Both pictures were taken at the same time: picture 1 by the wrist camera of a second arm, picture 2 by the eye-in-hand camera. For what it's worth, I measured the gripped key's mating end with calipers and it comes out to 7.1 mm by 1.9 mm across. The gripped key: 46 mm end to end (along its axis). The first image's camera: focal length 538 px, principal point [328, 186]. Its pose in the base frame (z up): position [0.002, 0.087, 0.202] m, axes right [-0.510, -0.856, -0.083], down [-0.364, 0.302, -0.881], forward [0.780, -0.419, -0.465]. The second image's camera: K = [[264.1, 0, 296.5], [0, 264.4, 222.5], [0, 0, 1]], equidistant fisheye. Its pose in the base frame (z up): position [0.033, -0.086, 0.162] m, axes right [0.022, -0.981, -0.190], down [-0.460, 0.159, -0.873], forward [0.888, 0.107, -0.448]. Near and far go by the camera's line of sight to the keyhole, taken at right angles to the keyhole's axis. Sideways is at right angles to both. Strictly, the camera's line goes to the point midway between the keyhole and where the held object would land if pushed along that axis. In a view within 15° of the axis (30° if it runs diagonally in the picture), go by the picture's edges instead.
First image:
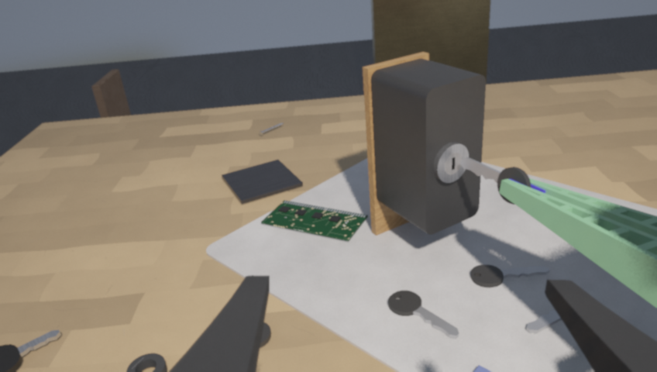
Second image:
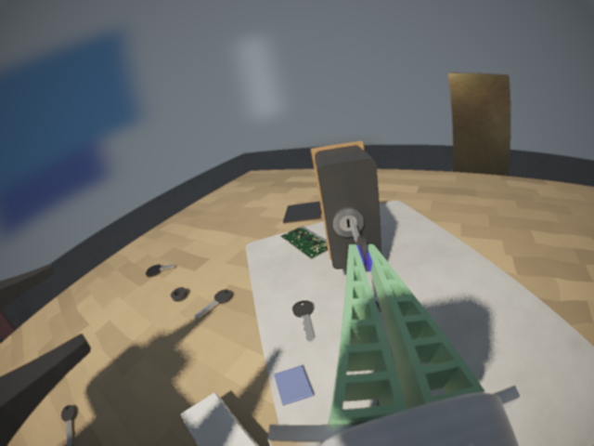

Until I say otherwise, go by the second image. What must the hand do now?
Twist the gripped key 10 degrees anticlockwise, as seen from its back end. Shift the gripped key 2 mm to the left and 2 mm away from the viewer. Then push it straight in.

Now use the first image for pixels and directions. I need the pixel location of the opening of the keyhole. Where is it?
[453, 163]

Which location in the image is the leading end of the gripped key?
[461, 161]

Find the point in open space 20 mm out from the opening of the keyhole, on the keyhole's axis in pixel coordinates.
[479, 176]

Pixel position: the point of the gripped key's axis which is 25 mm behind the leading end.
[496, 177]

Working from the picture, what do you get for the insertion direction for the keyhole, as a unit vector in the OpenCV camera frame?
[-0.51, -0.36, 0.78]

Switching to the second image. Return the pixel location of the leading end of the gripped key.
[351, 223]

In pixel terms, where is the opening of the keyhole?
[348, 223]

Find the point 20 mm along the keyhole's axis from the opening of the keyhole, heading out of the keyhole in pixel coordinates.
[352, 237]

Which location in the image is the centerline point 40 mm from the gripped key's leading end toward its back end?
[362, 254]

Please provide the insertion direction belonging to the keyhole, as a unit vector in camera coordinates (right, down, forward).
[0.02, -0.46, 0.89]

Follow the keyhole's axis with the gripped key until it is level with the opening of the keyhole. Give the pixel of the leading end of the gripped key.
[350, 220]

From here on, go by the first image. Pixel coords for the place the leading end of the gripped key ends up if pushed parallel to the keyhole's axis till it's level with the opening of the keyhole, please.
[456, 159]
